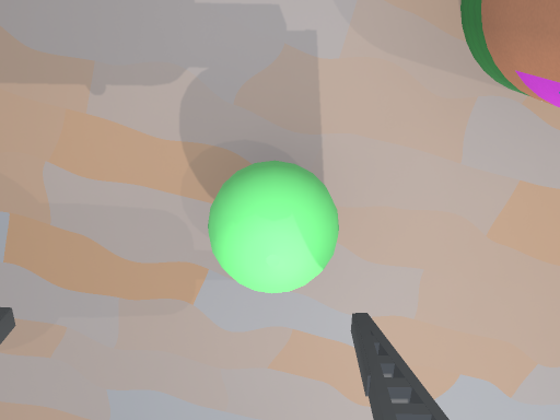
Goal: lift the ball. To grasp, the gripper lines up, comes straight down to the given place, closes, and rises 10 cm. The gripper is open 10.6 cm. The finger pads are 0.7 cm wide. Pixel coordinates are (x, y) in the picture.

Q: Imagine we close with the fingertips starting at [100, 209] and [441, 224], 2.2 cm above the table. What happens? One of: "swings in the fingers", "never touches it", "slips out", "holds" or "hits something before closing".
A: holds
